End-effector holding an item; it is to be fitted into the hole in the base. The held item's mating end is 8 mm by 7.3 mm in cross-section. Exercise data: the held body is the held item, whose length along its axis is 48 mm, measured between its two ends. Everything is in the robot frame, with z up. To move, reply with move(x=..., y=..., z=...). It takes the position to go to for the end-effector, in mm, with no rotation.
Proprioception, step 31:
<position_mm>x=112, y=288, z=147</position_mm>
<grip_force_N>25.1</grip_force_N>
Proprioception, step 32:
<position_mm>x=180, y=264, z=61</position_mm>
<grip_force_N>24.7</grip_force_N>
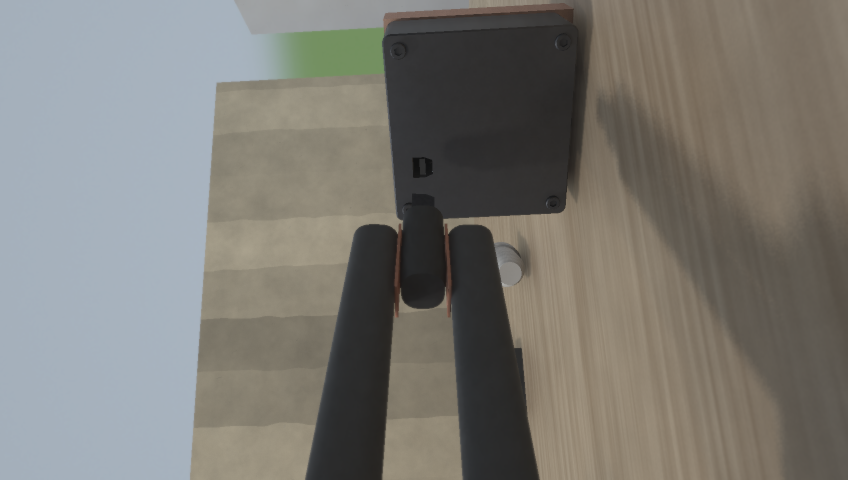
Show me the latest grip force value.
24.7 N
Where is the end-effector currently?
x=180, y=264, z=61
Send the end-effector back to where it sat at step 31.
move(x=112, y=288, z=147)
